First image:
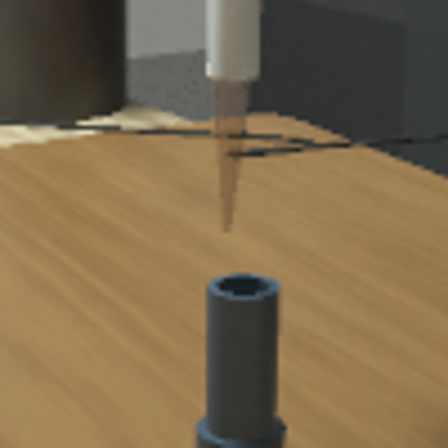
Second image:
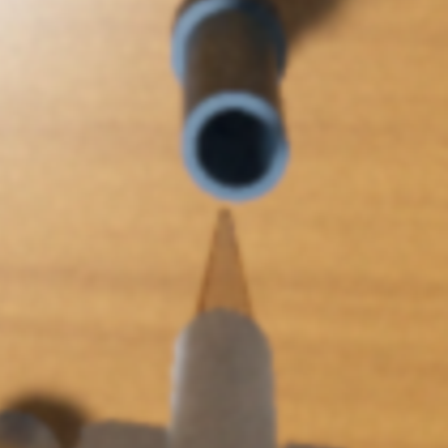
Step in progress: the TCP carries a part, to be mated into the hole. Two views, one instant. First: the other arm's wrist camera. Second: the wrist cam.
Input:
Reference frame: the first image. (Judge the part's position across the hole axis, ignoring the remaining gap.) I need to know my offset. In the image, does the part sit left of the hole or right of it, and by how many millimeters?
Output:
Left of it, 3 mm
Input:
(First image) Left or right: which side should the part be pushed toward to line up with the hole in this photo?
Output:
right
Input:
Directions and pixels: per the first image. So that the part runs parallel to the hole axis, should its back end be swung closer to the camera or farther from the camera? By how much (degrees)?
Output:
closer, 3°
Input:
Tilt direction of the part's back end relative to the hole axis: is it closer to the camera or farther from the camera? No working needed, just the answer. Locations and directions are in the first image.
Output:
farther
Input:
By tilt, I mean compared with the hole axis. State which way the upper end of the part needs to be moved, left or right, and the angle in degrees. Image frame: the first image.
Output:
Left, 2 degrees
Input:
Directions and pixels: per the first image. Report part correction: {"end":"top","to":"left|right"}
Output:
{"end":"top","to":"left"}
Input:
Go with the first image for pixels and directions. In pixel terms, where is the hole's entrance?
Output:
[243, 285]
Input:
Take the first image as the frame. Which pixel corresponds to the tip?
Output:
[226, 232]
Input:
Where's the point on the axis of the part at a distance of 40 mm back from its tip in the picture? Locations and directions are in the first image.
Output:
[234, 24]
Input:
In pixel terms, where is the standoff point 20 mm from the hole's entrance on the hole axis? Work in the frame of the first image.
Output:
[244, 186]
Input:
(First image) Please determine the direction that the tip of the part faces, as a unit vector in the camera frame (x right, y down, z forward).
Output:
[-0.02, 0.97, 0.22]
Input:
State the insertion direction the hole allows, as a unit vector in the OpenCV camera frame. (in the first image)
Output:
[0.02, 0.96, 0.27]
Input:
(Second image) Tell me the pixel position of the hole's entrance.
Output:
[235, 147]
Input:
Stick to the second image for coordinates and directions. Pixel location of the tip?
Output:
[224, 214]
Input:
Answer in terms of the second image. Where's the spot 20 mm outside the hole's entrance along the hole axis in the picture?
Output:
[240, 230]
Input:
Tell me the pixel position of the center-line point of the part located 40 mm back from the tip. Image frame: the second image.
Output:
[223, 420]
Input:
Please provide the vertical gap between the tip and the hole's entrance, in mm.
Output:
11 mm
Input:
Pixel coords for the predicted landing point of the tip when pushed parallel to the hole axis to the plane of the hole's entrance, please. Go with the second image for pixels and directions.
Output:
[222, 170]
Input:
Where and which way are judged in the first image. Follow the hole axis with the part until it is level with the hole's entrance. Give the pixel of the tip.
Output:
[226, 285]
